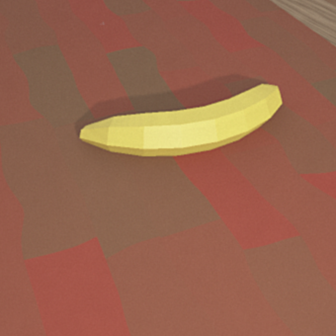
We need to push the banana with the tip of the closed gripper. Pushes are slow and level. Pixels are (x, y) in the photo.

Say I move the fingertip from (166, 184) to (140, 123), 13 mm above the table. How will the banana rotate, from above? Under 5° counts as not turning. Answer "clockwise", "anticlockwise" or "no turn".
clockwise
